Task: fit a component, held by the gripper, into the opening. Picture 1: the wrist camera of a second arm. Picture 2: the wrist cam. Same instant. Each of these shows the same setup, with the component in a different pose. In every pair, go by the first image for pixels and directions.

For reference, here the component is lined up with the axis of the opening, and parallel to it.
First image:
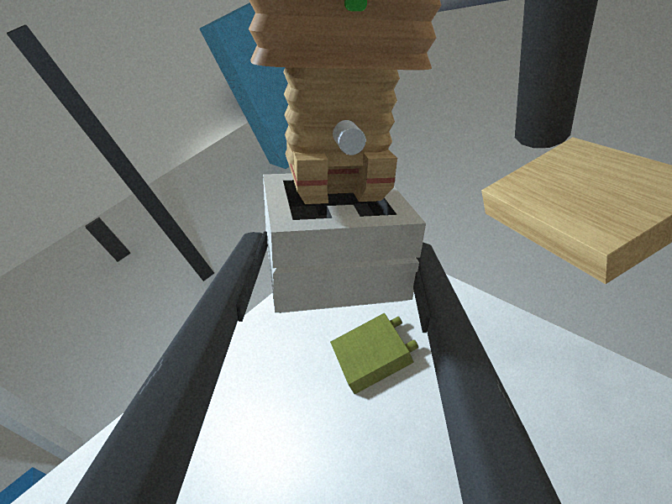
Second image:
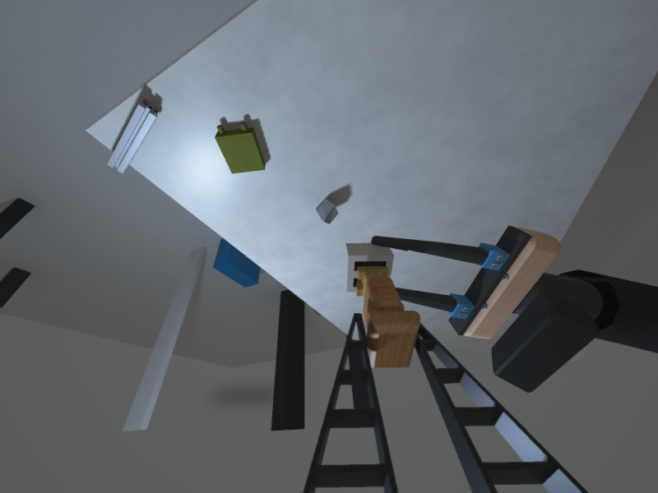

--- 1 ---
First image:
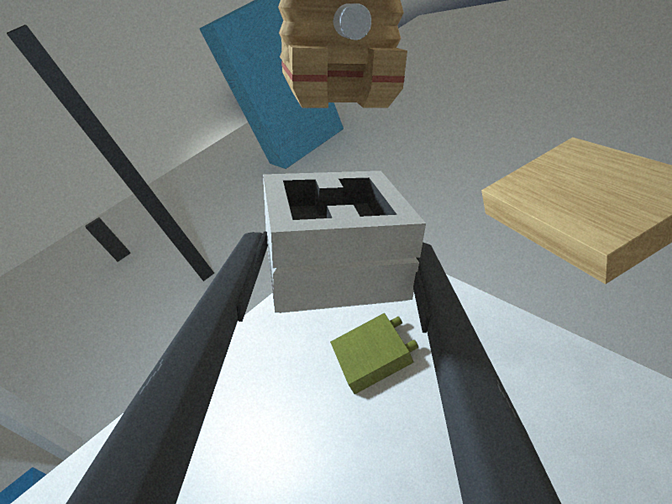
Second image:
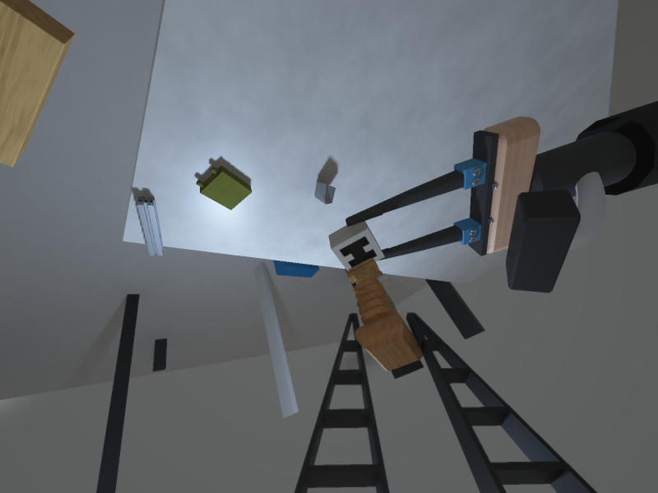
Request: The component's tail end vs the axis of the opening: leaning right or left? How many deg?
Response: 0 degrees

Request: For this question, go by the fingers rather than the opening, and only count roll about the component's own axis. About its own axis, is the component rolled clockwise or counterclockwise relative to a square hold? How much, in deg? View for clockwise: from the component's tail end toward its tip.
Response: Counterclockwise, 31 degrees

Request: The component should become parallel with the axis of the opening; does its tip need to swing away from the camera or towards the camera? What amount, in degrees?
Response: 0 degrees

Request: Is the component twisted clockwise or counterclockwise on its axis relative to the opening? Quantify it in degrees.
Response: 0 degrees

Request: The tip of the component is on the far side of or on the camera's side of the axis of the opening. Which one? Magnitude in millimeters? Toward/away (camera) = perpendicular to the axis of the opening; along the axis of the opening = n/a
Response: Camera's side, 0.2 mm
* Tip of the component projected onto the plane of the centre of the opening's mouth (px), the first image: x=333, y=196
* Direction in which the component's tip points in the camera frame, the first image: [-0.04, 0.86, 0.52]
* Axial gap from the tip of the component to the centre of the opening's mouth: 24.2 mm

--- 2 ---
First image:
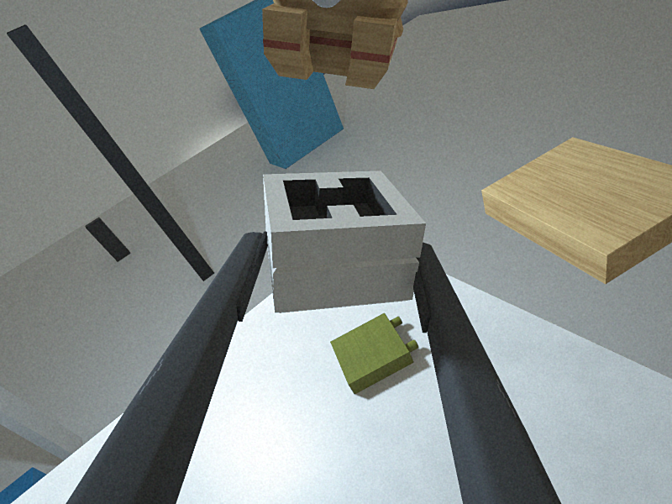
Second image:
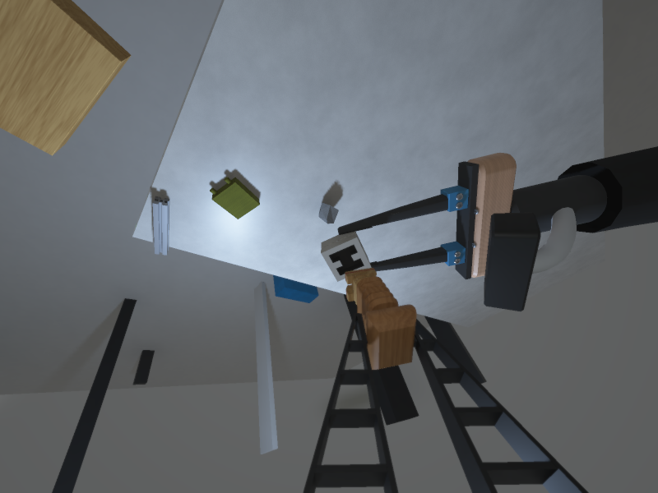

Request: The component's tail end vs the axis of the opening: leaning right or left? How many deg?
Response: Right, 2 degrees

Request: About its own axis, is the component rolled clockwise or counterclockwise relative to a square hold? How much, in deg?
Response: Counterclockwise, 4 degrees

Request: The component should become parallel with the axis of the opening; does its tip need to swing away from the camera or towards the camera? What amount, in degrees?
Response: Towards, 9 degrees

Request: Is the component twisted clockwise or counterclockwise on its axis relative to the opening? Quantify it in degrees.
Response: Clockwise, 22 degrees

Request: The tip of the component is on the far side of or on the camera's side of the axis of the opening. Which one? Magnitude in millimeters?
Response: Camera's side, 6.3 mm
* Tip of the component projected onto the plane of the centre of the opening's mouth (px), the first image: x=329, y=205
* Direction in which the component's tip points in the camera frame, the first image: [-0.07, 0.76, 0.64]
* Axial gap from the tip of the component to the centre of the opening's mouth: 31.3 mm

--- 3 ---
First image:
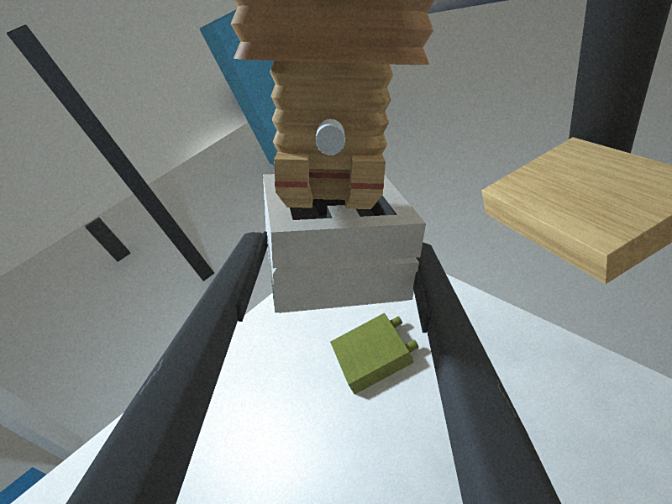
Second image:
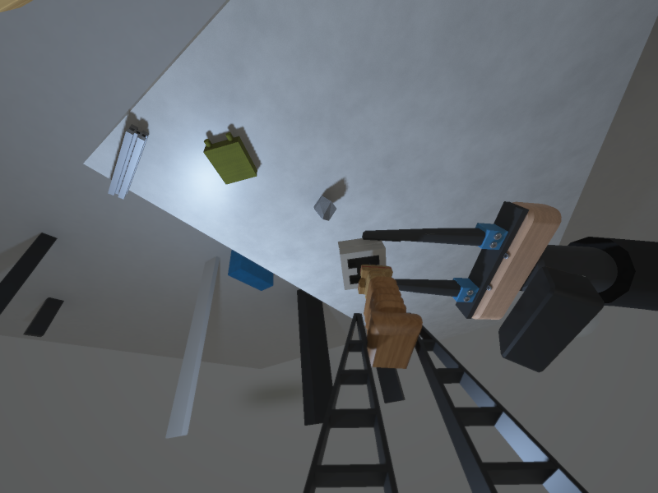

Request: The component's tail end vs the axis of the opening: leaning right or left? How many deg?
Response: Left, 1 degree

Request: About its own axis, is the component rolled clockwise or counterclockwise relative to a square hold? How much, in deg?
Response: Clockwise, 3 degrees

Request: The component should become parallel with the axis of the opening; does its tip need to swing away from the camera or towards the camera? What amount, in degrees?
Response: Away, 3 degrees

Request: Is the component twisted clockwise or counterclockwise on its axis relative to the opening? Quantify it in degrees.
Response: Clockwise, 11 degrees

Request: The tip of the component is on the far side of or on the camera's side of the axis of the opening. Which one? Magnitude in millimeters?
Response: Camera's side, 7.0 mm
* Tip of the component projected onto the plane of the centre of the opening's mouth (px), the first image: x=328, y=206
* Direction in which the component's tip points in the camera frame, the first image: [-0.03, 0.88, 0.47]
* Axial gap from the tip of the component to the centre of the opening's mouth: 3.5 mm
